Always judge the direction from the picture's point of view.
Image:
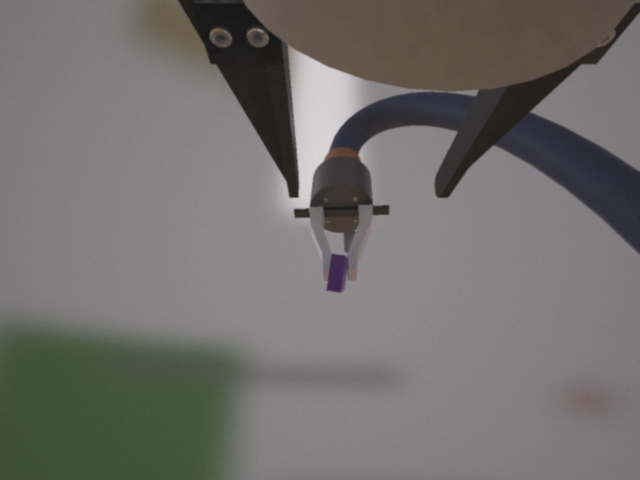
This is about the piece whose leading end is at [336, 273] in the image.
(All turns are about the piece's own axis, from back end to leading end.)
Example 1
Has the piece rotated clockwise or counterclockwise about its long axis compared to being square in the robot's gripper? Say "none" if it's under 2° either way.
Clockwise
